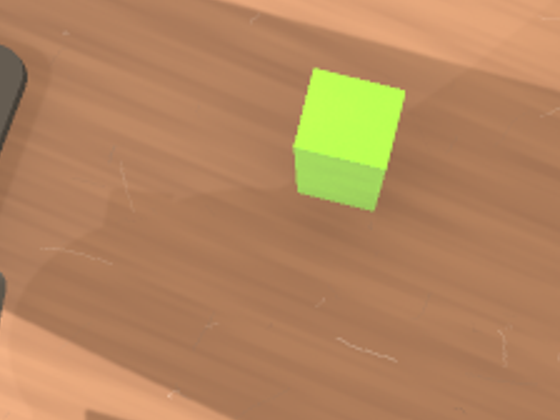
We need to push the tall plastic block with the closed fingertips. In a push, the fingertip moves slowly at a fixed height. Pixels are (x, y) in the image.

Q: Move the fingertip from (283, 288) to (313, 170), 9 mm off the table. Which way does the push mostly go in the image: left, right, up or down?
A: up

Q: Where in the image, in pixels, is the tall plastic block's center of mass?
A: (346, 146)

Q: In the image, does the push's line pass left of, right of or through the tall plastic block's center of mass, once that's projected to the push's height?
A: Left of it

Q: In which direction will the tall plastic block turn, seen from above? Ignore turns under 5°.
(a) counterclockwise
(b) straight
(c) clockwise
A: c
